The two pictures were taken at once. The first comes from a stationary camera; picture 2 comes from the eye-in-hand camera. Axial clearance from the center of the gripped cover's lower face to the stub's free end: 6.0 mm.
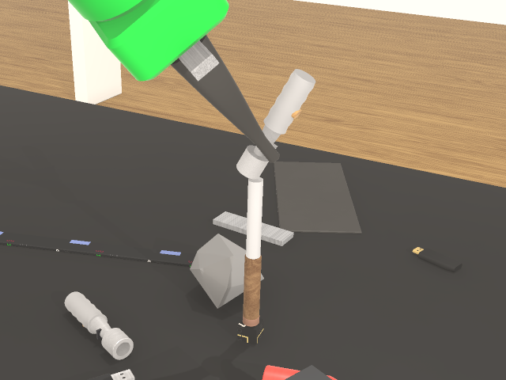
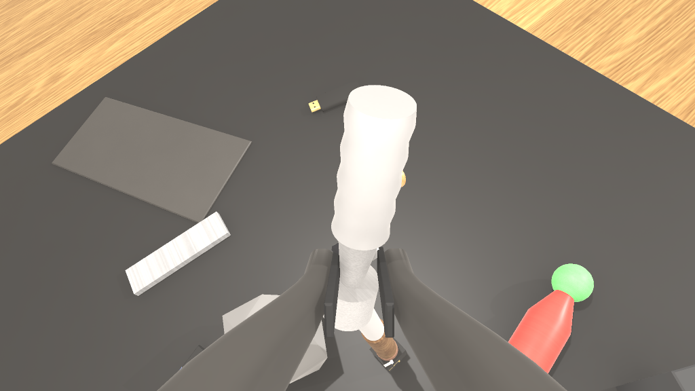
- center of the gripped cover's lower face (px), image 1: (247, 171)
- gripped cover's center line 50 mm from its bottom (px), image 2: (370, 169)
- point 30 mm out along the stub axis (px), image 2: (326, 261)
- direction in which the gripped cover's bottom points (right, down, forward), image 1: [-0.47, 0.76, 0.46]
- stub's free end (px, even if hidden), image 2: (349, 295)
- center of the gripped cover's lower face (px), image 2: (346, 309)
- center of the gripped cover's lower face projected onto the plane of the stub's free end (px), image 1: (247, 181)
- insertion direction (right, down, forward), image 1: [-0.03, 0.91, 0.42]
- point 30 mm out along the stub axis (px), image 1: (257, 130)
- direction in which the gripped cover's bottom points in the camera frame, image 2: [-0.10, 0.76, 0.65]
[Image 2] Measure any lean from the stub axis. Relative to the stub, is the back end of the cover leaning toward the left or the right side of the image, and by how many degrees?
Toward the right side, 16 degrees
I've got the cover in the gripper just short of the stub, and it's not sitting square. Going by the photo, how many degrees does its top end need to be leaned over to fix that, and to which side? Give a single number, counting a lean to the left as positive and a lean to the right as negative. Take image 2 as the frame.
16°
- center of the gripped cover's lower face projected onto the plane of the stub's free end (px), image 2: (350, 313)
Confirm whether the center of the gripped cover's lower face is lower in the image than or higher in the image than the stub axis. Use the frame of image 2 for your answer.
lower
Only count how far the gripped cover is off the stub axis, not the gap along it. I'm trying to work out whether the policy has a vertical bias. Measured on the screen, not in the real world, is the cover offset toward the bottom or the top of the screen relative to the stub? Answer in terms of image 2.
Bottom
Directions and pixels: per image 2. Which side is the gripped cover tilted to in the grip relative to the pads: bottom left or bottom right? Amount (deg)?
left, 7°
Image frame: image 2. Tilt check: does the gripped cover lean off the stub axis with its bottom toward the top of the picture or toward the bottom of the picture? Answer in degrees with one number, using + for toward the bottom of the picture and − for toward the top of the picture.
21
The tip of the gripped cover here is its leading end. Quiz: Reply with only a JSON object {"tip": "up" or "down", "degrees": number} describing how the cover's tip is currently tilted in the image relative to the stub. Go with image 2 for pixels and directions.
{"tip": "down", "degrees": 21}
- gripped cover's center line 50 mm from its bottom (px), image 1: (290, 100)
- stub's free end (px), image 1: (255, 179)
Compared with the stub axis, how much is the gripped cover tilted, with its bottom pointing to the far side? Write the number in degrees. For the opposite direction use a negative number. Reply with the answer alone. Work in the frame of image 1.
6
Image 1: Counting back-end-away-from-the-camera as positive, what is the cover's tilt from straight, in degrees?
-6 degrees
